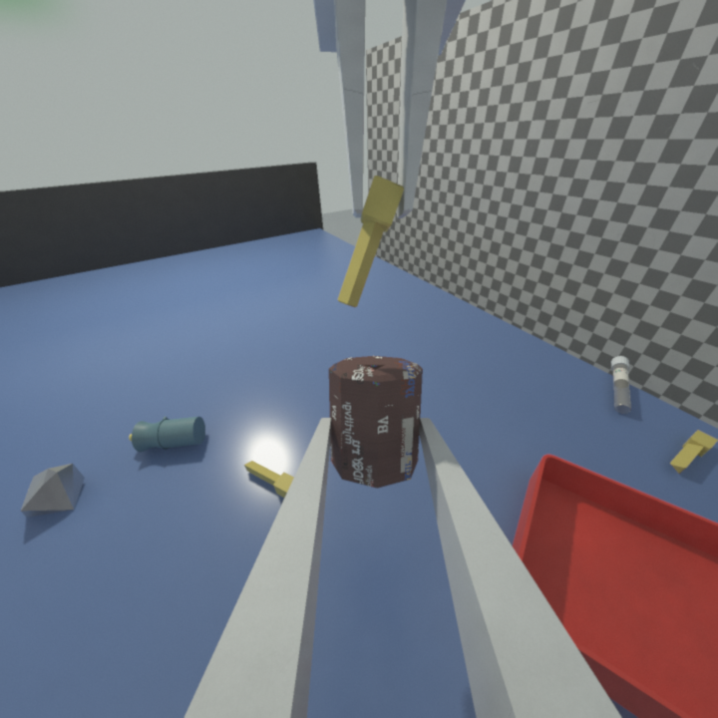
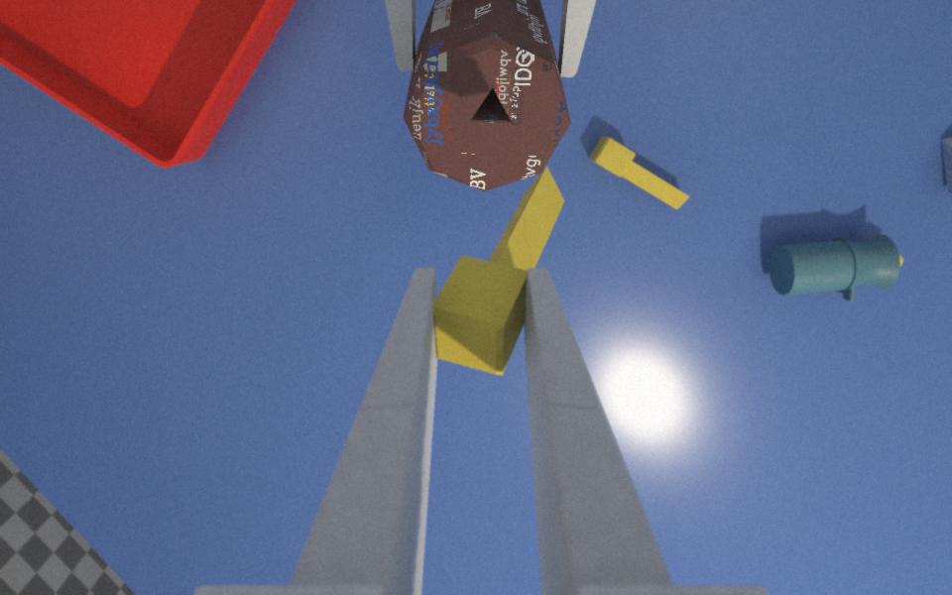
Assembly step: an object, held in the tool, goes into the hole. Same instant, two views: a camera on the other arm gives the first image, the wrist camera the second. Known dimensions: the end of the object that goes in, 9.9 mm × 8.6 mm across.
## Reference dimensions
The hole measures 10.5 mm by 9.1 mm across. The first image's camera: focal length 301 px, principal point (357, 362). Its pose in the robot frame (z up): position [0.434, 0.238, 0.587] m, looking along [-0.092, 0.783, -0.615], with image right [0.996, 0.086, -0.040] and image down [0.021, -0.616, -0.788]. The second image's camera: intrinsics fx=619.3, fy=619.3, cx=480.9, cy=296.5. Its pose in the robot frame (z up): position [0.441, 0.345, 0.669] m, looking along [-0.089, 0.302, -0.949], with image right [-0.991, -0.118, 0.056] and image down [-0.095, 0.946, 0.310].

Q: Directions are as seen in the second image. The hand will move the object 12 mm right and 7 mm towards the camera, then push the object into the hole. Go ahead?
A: Not yet. That move goes the wrong way. Tilt the object's tail end 20° right, pivoting on its leading end. Roll it 2° clockwise, as seen from its tail end. Shift the object 12 mm left and 7 mm towards the camera. Then push it straight in.
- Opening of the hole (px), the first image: (374, 366)
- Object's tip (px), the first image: (346, 304)
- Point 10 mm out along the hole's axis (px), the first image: (374, 345)
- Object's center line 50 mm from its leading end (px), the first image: (385, 193)
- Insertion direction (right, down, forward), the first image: [0.00, 0.97, 0.22]
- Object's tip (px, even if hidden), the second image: (546, 185)
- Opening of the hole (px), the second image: (491, 110)
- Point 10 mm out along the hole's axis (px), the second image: (491, 128)
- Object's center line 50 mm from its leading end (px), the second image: (472, 332)
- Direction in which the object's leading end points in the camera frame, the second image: [0.34, -0.65, 0.68]
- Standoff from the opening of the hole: 28 mm
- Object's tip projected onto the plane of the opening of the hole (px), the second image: (538, 128)
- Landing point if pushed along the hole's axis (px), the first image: (347, 363)
